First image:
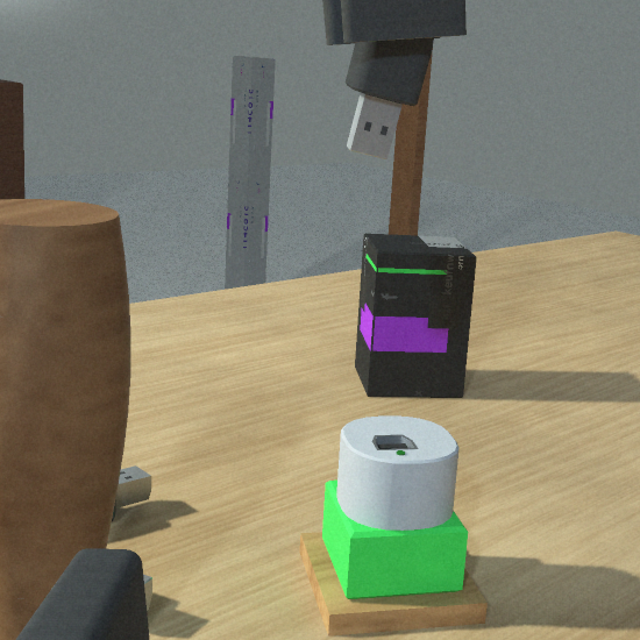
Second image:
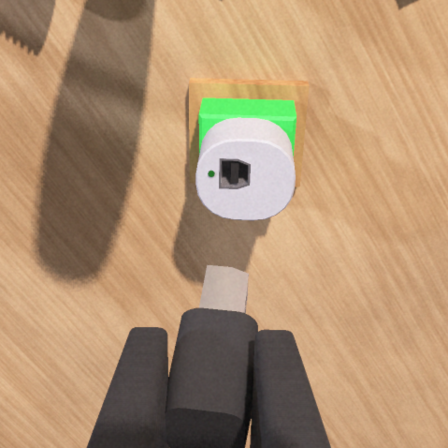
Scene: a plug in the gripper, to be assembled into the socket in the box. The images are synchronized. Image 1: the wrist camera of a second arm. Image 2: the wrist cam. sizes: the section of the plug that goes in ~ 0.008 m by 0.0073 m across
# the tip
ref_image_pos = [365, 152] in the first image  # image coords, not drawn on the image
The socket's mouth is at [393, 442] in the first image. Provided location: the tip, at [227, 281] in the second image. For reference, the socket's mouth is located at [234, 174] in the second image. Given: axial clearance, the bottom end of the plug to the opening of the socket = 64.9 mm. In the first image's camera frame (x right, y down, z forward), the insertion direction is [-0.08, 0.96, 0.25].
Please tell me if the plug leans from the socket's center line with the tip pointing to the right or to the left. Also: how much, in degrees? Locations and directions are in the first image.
Left, 11°
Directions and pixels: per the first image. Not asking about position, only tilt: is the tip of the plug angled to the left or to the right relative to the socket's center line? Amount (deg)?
Left, 11°
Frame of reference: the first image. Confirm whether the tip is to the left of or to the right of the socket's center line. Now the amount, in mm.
Left, 11 mm
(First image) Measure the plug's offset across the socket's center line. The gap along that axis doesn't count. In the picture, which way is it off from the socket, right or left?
left
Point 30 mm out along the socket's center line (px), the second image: [231, 230]
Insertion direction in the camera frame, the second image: [0.07, -0.47, 0.88]
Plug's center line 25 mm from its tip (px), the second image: [209, 408]
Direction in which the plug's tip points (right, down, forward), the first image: [-0.27, 0.93, 0.26]
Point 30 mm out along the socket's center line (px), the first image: [403, 314]
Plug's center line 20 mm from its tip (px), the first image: [390, 57]
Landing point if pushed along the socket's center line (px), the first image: [345, 443]
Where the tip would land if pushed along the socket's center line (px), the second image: [236, 138]
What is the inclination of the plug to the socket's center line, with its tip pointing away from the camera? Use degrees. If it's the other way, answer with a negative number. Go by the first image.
1
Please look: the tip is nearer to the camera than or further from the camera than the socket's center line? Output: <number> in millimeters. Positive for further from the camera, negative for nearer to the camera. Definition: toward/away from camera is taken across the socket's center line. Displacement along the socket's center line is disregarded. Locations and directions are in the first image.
-3
